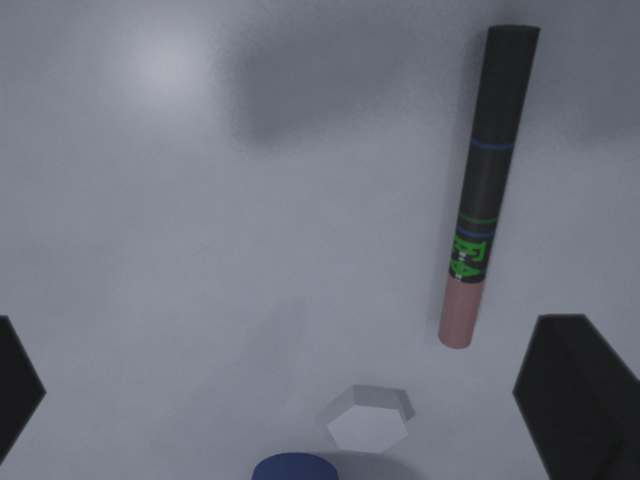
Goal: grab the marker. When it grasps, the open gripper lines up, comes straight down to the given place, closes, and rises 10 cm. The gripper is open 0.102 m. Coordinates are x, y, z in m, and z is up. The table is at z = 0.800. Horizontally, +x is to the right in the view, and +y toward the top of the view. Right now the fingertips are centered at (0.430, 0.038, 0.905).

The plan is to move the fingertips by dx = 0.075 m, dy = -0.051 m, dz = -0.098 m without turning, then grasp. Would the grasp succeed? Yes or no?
Yes
